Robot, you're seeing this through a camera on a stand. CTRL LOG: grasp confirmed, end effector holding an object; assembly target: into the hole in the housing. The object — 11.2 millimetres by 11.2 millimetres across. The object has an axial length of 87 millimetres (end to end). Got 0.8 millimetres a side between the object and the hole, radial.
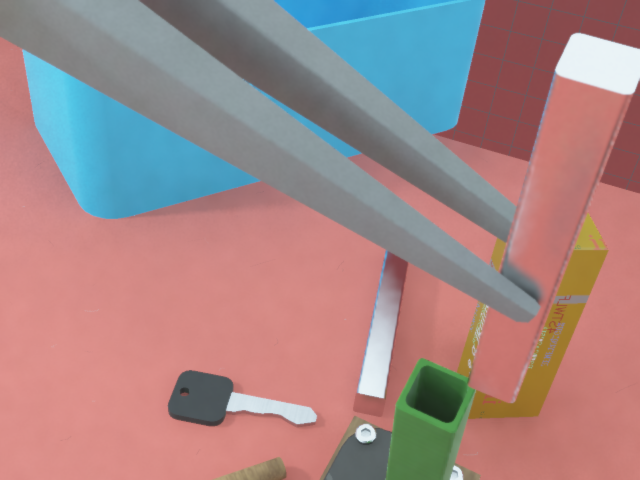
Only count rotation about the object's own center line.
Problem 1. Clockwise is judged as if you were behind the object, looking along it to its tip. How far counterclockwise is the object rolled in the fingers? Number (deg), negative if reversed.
5

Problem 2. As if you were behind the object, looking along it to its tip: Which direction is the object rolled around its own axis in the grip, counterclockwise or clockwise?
Counterclockwise

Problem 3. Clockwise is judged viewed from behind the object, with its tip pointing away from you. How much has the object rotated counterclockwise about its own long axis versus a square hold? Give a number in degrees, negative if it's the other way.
5

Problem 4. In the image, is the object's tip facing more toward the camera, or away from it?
Away
